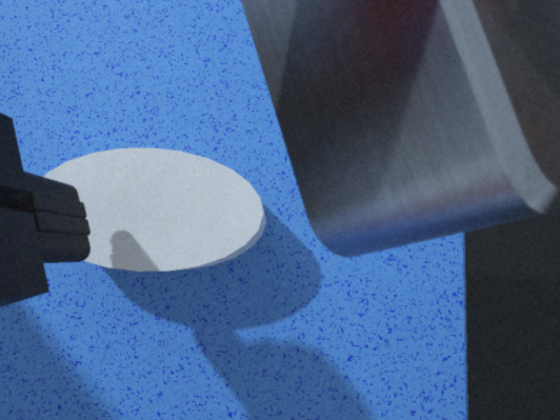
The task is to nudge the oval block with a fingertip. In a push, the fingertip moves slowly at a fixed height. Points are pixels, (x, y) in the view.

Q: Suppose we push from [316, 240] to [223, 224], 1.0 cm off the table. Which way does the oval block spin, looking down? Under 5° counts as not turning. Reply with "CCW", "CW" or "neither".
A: neither

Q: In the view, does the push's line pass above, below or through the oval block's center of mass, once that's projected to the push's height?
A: Through it
